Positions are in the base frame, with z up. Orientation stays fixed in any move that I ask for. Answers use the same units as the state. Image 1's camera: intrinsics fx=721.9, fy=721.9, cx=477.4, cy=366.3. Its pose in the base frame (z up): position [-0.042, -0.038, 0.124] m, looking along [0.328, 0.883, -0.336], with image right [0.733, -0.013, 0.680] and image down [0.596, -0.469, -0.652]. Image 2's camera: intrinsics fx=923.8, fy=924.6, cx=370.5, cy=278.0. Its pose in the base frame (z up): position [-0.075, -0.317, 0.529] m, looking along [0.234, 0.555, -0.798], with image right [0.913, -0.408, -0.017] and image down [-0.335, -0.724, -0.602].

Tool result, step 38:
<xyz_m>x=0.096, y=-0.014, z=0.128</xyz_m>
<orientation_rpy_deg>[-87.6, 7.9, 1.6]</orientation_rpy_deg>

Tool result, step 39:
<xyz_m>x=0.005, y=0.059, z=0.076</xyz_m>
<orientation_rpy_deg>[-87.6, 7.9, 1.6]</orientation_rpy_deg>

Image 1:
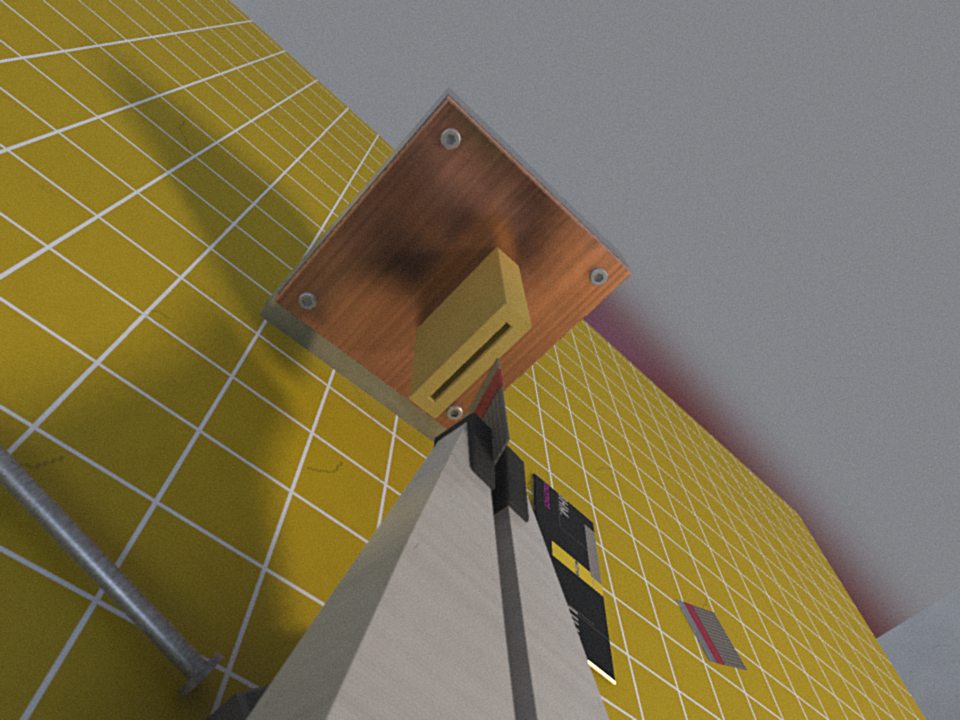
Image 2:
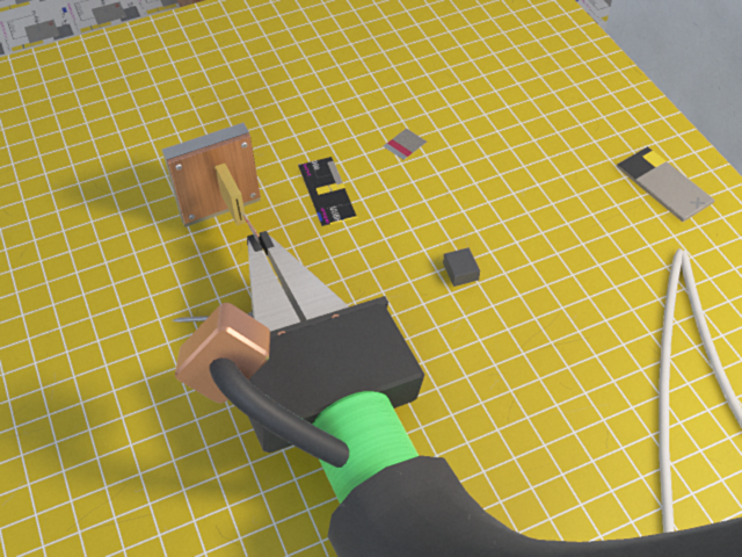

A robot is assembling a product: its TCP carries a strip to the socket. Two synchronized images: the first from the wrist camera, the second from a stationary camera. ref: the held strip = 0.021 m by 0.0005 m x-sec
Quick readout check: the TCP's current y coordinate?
0.059 m
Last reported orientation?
[-87.6, 7.9, 1.6]
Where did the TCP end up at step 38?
x=0.096, y=-0.014, z=0.128
